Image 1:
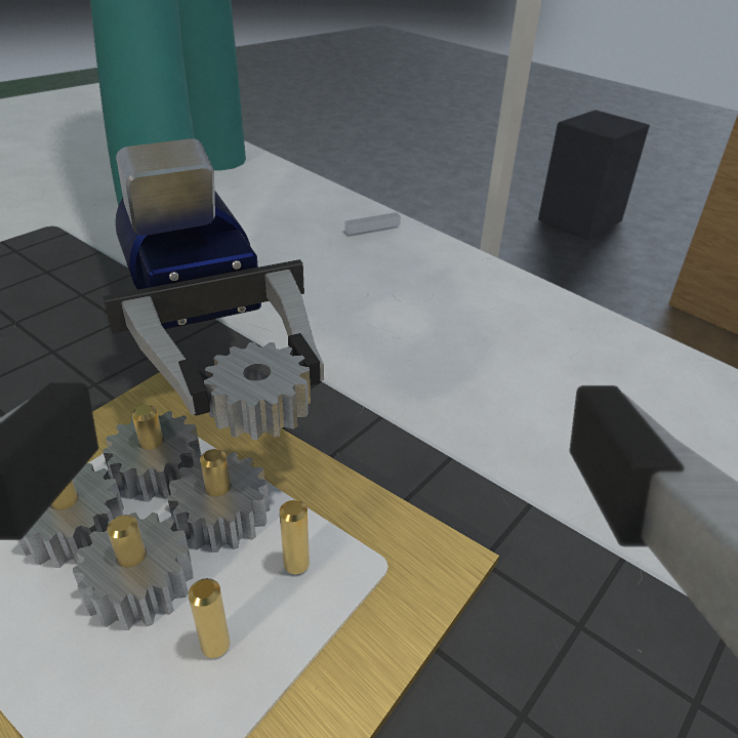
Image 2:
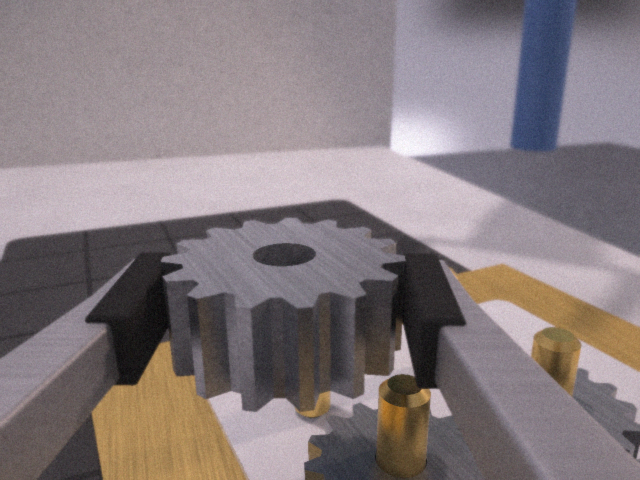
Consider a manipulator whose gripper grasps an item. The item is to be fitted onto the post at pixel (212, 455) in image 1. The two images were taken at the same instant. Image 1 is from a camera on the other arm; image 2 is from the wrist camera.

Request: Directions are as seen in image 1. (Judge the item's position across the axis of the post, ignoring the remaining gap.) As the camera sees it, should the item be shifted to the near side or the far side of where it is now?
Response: the near side
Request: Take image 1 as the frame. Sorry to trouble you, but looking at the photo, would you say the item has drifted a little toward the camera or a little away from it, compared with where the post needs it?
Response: away
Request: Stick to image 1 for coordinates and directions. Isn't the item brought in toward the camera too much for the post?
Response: No
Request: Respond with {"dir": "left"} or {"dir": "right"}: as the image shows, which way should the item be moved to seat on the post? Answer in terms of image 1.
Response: {"dir": "left"}
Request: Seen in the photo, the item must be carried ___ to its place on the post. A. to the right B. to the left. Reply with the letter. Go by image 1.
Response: B
